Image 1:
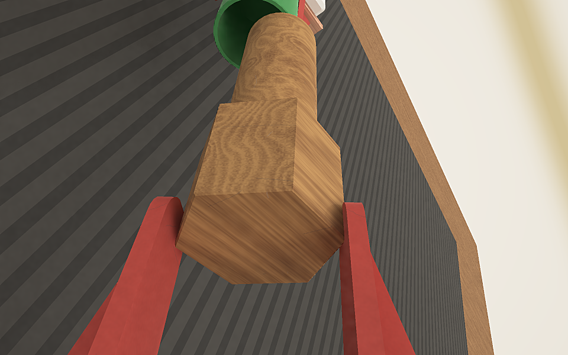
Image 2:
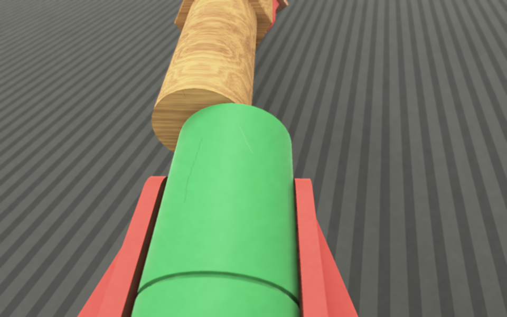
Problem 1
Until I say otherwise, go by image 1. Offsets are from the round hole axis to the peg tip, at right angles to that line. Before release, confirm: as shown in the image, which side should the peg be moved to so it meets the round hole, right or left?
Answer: Left
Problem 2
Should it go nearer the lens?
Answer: Yes
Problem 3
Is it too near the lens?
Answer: No
